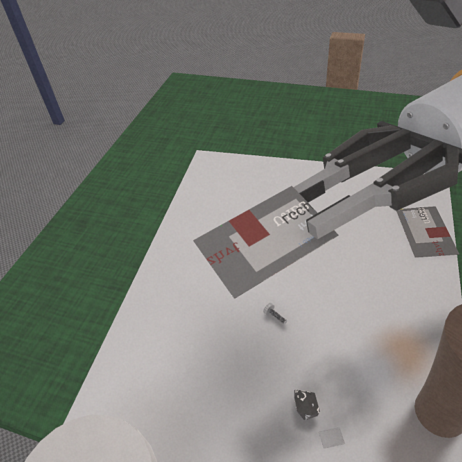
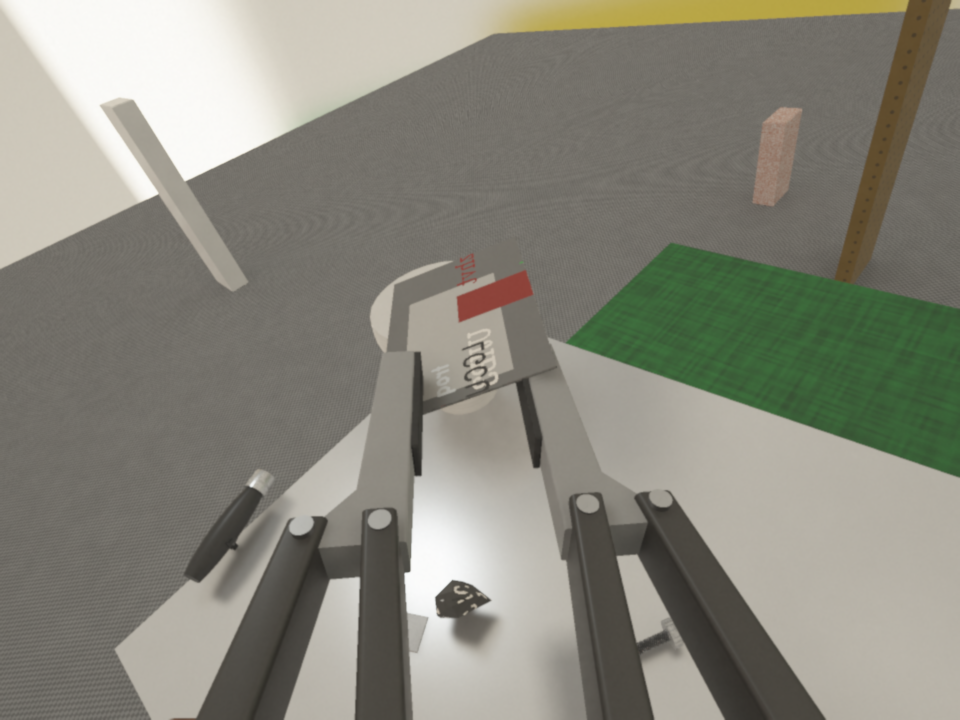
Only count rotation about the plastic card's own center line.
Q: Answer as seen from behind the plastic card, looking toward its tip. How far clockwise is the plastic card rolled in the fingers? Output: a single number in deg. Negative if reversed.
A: -21
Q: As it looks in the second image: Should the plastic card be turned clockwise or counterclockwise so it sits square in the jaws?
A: Clockwise
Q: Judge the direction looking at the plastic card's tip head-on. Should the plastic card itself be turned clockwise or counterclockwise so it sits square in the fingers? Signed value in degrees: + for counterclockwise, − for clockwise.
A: 21
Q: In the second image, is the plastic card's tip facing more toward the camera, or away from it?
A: Away
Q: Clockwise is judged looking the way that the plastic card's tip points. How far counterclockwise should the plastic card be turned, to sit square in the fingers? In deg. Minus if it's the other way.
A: -21
